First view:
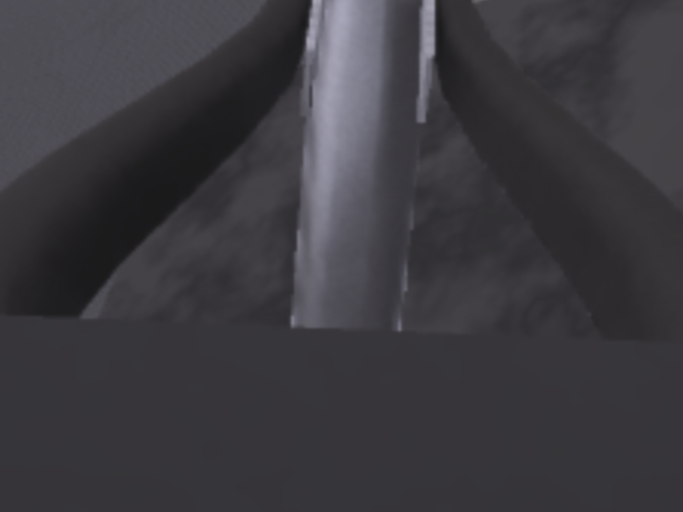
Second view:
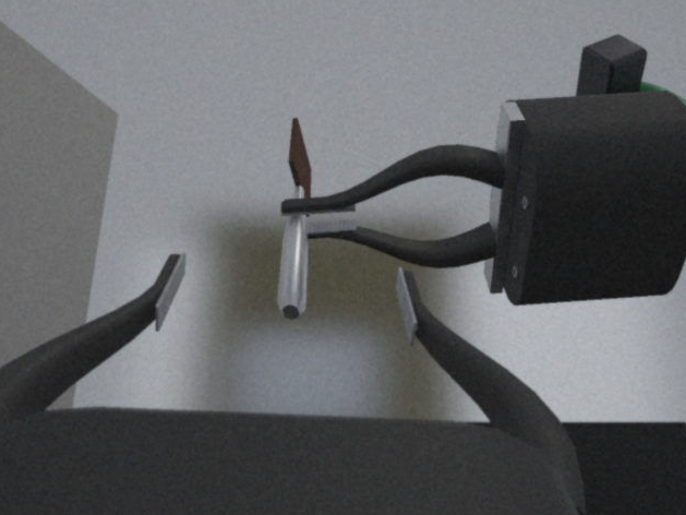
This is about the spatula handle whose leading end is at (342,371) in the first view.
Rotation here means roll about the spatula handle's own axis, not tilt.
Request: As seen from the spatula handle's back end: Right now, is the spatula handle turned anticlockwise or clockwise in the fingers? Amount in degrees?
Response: 7° clockwise
